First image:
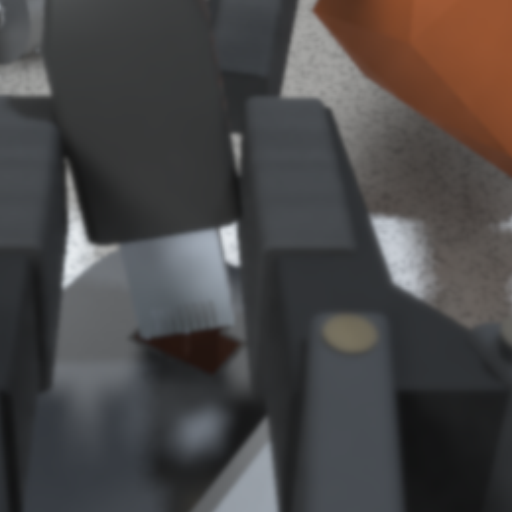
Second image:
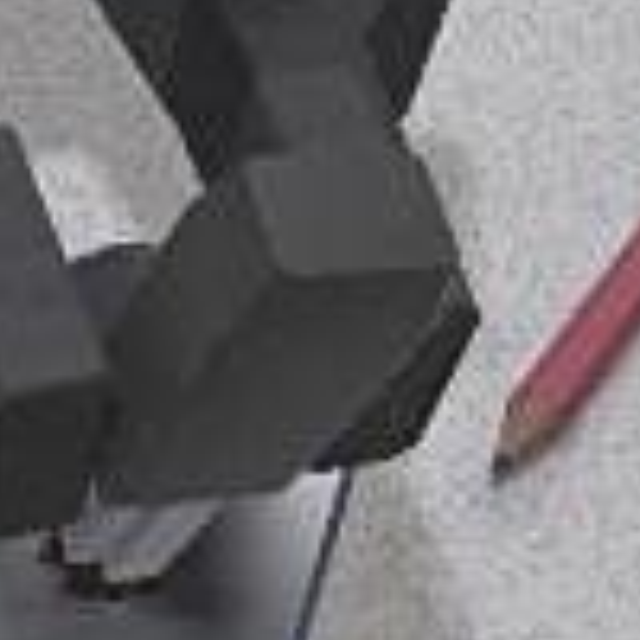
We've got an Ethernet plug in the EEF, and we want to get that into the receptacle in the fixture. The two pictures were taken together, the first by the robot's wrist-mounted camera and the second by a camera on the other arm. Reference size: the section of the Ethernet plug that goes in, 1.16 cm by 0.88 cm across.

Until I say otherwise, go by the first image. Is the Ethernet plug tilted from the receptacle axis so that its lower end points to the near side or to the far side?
near side

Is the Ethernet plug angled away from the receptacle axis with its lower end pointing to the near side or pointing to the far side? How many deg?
7.9° to the near side

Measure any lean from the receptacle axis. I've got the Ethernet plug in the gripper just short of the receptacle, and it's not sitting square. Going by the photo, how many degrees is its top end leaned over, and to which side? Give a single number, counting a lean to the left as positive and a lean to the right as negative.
11.5°

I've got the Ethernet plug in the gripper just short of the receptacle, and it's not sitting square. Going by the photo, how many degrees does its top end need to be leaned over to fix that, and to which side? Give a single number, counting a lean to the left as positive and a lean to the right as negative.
-11.5°

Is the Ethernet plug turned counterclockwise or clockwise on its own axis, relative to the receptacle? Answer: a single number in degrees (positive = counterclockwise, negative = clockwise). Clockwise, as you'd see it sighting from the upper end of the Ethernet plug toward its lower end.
33.9

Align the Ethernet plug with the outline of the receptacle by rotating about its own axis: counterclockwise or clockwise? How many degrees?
33.9° clockwise

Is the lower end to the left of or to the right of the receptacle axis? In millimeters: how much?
0.0 mm

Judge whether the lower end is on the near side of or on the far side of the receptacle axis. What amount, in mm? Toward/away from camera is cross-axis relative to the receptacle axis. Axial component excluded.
0.1 mm to the far side

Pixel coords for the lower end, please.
(187, 317)

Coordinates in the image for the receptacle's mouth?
(187, 340)

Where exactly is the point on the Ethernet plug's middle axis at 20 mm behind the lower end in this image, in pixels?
(157, 176)

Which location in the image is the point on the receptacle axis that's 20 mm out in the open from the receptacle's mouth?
(191, 213)

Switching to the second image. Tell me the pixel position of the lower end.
(115, 527)

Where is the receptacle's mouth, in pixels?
(108, 550)

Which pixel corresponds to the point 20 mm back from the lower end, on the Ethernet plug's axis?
(202, 410)

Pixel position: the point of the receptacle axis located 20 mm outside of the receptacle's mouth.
(141, 417)

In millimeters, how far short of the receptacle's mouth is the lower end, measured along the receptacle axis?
3.9 mm

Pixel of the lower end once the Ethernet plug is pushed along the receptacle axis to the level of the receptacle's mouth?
(109, 550)

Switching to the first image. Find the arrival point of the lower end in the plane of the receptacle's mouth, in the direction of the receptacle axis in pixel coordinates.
(187, 340)

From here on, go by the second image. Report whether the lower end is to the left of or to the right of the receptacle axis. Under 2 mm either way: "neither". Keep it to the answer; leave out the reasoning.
neither
